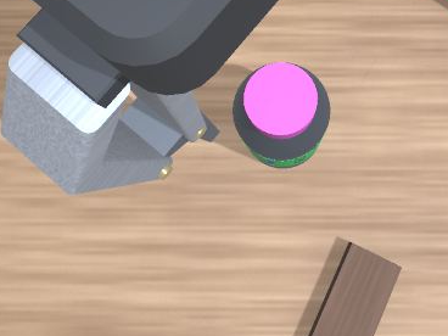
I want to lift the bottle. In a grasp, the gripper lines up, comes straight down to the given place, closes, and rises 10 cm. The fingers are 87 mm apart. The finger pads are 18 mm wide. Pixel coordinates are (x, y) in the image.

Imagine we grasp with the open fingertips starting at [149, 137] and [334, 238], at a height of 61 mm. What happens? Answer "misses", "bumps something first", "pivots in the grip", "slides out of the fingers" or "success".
misses
